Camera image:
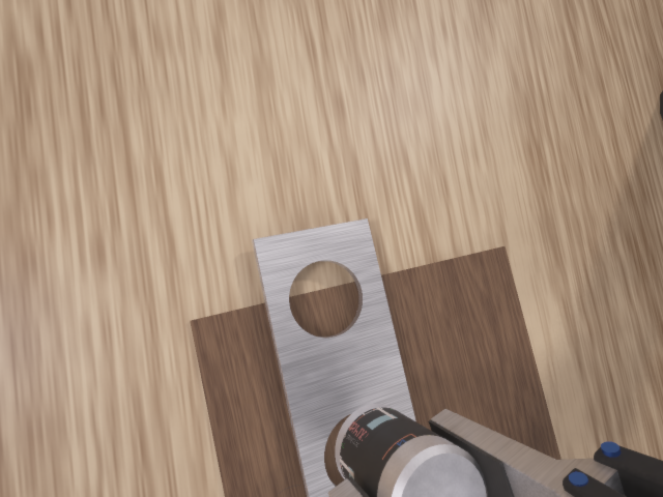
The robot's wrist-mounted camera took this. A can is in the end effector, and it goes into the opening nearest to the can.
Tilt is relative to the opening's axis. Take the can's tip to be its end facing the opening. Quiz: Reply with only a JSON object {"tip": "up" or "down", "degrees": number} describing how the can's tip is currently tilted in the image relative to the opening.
{"tip": "up", "degrees": 2}
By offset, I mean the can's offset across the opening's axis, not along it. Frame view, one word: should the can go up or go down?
down
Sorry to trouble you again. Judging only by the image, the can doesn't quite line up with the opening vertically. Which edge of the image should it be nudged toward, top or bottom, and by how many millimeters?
Bottom, 14.1 mm
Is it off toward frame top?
Yes
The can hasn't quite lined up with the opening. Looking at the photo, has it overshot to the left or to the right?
It has overshot to the left.
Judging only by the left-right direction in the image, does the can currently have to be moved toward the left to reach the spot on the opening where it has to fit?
No
